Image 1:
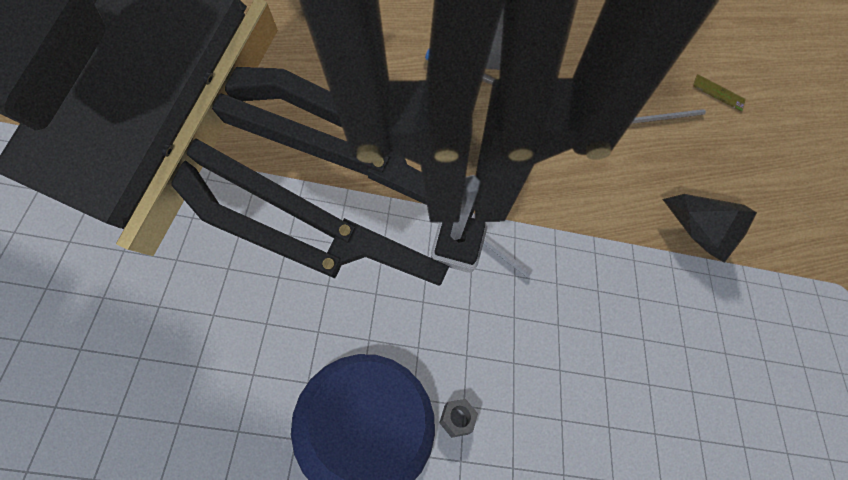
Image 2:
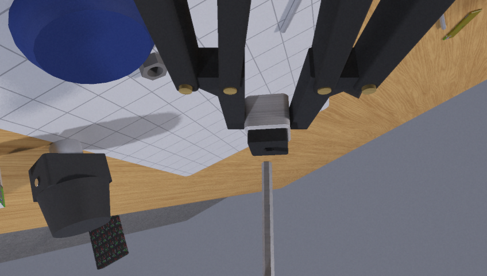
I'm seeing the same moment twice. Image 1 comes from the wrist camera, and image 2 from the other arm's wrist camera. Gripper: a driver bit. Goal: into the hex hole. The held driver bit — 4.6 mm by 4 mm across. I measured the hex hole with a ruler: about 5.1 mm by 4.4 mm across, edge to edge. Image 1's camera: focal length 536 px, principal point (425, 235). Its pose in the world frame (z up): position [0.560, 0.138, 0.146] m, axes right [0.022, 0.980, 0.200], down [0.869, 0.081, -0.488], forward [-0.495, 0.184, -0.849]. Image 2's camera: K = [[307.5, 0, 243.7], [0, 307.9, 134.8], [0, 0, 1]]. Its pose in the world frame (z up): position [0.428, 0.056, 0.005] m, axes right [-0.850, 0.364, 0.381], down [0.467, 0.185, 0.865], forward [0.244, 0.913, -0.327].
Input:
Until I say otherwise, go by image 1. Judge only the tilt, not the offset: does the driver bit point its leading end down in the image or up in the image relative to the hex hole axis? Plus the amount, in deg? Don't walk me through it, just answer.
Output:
0.3° up
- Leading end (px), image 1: (456, 234)
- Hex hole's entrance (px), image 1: (460, 236)
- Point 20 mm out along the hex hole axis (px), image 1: (463, 227)
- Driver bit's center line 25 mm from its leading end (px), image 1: (459, 222)
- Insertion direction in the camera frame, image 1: [0.01, 0.17, 0.99]
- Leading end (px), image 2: (266, 162)
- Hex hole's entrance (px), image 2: (268, 149)
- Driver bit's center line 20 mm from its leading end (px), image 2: (267, 207)
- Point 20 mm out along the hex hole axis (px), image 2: (269, 192)
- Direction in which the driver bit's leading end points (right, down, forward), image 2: [0.01, -0.92, 0.40]
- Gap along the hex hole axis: 0.0069 m
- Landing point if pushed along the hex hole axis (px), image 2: (266, 147)
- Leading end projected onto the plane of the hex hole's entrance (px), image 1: (455, 237)
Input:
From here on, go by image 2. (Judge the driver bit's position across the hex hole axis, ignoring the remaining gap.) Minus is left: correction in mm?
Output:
1.0 mm
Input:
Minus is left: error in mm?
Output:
-1.0 mm
